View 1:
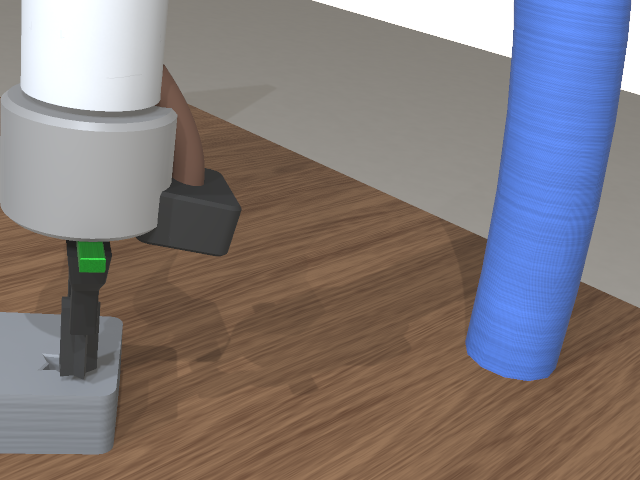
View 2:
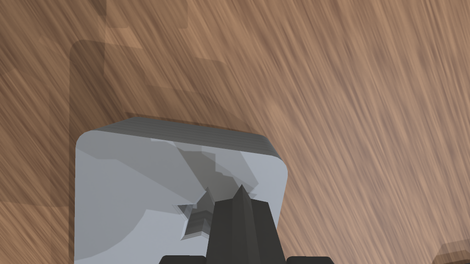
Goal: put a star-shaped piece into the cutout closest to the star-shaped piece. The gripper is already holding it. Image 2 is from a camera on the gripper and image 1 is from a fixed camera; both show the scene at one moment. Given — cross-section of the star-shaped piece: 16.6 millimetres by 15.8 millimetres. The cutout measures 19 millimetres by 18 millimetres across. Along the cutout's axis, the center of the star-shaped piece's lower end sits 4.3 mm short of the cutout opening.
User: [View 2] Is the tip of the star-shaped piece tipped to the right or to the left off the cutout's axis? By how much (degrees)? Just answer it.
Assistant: 0°
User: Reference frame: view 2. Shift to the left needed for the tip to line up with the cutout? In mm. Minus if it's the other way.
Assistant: 12
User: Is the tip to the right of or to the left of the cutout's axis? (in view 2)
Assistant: right
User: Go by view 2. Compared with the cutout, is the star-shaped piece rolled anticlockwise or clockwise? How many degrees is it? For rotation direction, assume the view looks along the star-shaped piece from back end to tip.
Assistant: 8° anticlockwise
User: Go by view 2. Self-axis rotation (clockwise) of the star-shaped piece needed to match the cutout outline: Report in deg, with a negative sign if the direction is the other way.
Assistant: 8
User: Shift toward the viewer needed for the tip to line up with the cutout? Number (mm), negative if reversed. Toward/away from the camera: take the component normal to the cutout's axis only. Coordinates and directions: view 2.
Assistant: -7
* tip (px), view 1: [76, 369]
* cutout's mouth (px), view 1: [61, 362]
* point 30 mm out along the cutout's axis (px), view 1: [62, 304]
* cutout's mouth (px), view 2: [203, 218]
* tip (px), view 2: [241, 209]
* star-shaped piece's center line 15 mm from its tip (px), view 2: [243, 241]
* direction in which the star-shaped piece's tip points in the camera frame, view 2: [0.00, -0.18, 0.98]
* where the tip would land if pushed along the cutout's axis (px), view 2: [240, 203]
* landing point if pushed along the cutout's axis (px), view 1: [76, 377]
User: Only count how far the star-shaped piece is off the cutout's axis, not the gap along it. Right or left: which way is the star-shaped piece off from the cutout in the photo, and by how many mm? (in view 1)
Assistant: Right, 6 mm
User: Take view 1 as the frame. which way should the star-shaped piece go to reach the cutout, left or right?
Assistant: left
